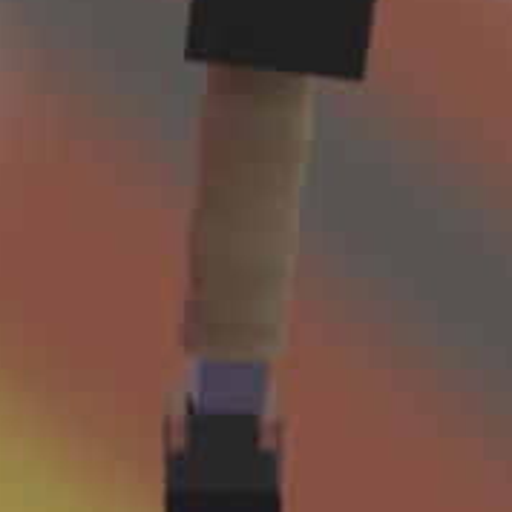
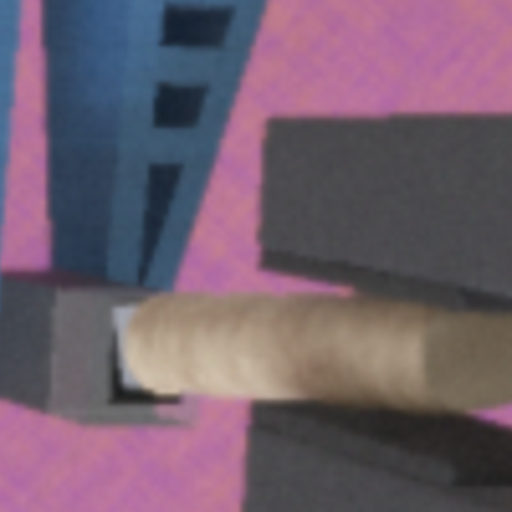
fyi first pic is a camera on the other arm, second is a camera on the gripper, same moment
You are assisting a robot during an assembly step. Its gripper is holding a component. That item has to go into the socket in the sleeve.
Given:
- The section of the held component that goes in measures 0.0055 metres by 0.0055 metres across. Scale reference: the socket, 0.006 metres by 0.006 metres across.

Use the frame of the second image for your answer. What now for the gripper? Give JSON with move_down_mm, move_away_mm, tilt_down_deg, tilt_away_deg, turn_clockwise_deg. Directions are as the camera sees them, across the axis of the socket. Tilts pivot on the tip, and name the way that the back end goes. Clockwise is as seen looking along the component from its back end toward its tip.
{"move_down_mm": 1.6, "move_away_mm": 0.4, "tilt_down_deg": 5, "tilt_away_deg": 6, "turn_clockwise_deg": 9}
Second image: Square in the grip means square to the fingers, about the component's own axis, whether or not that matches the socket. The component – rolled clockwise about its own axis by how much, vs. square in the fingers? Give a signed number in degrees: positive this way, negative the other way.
-9
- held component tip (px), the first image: [224, 399]
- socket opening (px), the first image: [223, 401]
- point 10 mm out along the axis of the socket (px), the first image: [224, 282]
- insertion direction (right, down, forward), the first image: [-0.01, 0.97, 0.23]
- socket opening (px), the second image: [147, 362]
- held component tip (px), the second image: [152, 341]
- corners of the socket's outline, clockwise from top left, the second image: [113, 320], [185, 321], [180, 403], [108, 403]
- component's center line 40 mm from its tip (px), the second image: [437, 351]
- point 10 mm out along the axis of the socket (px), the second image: [218, 380]
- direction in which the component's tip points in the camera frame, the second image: [-0.33, 0.08, 0.94]
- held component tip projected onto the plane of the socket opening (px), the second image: [147, 340]
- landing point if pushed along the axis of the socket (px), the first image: [224, 407]
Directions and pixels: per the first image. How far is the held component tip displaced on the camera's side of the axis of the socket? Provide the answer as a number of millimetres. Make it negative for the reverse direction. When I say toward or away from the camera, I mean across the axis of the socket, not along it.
1.6
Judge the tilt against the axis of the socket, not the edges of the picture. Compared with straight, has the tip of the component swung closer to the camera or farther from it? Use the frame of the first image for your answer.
farther
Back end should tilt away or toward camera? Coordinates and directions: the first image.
away
